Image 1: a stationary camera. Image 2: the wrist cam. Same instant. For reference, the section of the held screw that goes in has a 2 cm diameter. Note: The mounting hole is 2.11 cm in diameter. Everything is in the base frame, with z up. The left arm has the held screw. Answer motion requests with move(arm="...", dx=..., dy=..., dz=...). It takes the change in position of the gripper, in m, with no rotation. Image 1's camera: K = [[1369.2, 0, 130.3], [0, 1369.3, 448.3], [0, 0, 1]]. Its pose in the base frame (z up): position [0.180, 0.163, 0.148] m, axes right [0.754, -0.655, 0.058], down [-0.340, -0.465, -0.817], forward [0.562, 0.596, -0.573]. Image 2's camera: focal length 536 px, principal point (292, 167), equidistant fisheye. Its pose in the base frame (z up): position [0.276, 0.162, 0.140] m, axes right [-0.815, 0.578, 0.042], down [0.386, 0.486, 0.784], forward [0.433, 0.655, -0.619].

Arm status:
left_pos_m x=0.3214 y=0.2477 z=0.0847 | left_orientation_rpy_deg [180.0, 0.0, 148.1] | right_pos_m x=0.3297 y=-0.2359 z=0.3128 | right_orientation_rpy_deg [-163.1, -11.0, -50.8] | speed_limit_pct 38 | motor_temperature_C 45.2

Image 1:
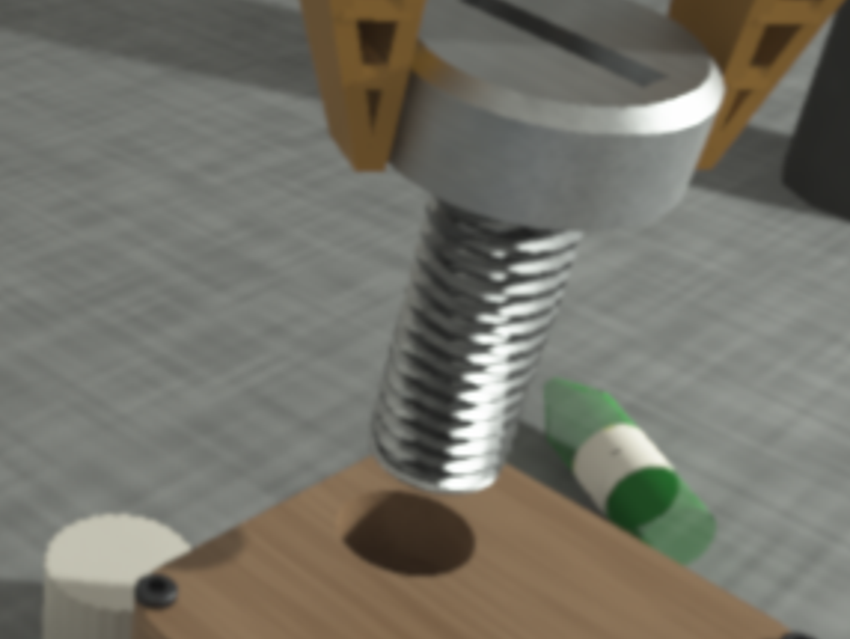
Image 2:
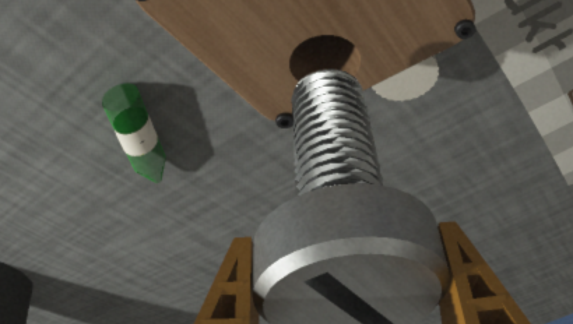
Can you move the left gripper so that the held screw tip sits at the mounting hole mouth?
move(arm="left", dx=0.0005, dy=0.0020, dz=-0.0162)
